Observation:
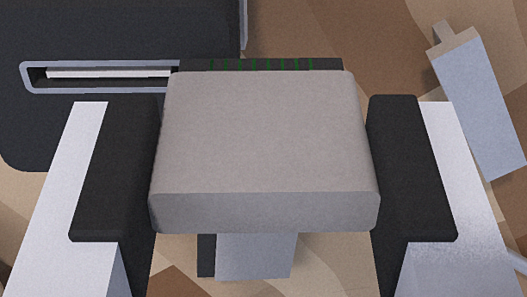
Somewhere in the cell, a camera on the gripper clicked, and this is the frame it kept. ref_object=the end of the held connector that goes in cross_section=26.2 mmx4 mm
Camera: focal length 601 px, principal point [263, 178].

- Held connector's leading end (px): [261, 67]
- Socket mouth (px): [107, 76]
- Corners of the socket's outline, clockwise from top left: [25, 66], [185, 65], [187, 86], [32, 87]
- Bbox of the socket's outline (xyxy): [25, 65, 187, 87]
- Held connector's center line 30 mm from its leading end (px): [263, 197]
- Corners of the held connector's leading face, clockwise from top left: [179, 58], [342, 56], [339, 77], [181, 78]
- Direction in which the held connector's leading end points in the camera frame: [-0.01, -0.68, 0.73]
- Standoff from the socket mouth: 2 mm
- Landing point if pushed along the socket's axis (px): [260, 61]
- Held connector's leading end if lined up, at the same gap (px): [106, 83]
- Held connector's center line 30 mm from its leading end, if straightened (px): [264, 200]

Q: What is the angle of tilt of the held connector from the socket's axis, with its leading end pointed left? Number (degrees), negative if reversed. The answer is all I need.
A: 0

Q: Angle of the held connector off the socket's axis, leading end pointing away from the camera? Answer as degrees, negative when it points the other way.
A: 1

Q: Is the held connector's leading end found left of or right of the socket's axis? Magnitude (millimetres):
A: Right, 25 mm

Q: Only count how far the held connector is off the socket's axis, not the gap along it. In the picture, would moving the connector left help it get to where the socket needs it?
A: Yes

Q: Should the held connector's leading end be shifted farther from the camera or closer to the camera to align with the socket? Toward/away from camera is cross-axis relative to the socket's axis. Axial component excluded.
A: Farther

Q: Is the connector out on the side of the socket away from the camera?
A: No
